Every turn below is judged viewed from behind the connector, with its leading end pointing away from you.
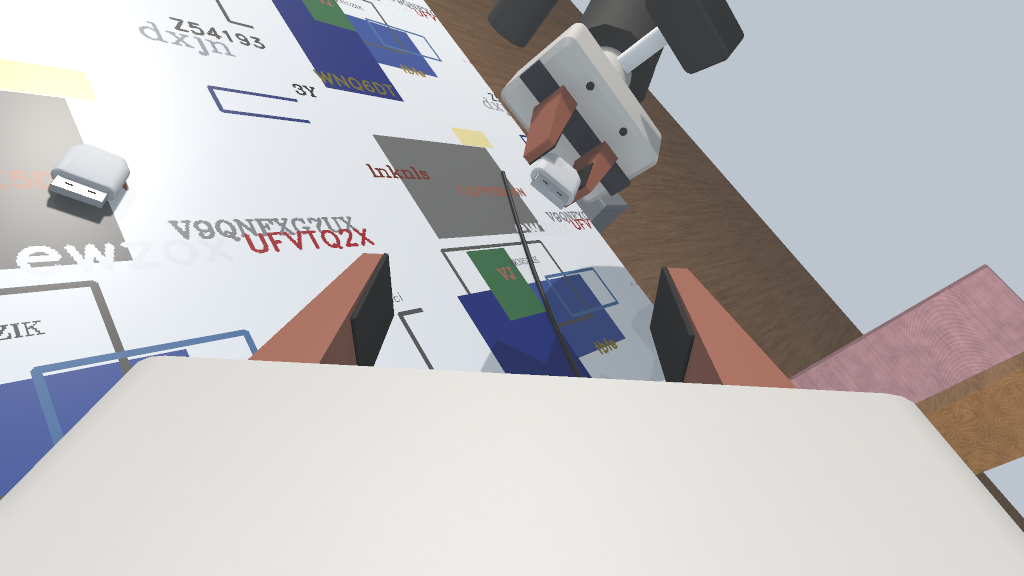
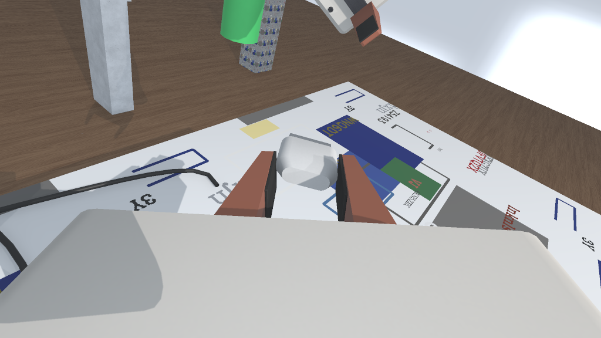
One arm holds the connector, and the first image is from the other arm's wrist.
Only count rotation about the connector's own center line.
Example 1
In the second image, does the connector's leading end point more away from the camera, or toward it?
away
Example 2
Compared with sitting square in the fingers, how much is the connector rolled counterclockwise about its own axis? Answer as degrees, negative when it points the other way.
-13
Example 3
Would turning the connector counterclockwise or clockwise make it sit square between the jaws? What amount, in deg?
13° counterclockwise
